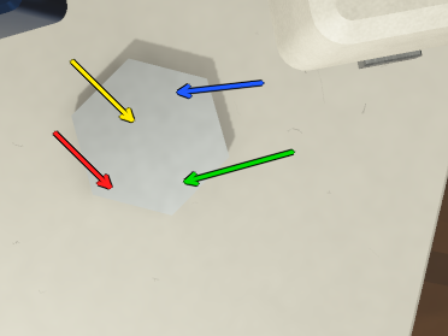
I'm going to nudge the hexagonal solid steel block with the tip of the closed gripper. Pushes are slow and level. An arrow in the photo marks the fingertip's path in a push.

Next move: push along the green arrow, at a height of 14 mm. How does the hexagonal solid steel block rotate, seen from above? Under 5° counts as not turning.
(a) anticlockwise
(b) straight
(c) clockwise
c
